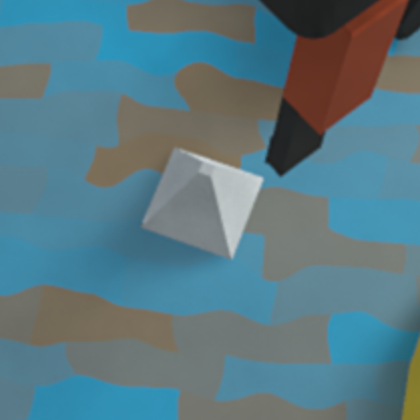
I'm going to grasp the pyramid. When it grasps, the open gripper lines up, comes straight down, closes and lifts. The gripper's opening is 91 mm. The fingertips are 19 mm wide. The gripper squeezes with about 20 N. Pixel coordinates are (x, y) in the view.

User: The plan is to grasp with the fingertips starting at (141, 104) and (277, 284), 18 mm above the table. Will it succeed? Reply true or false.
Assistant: false
